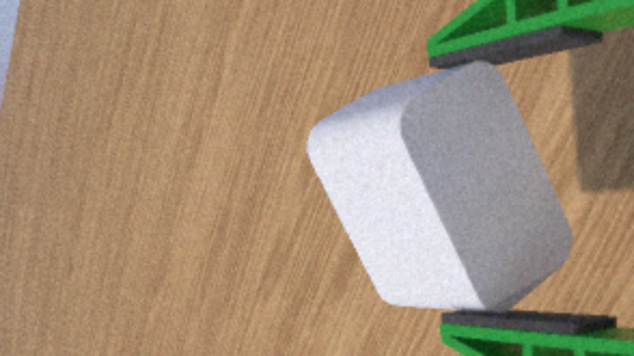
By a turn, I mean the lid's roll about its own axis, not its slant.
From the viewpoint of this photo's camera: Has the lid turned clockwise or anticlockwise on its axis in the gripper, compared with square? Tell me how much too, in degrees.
28 deg anticlockwise
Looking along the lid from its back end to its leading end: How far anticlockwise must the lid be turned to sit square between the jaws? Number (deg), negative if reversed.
-28
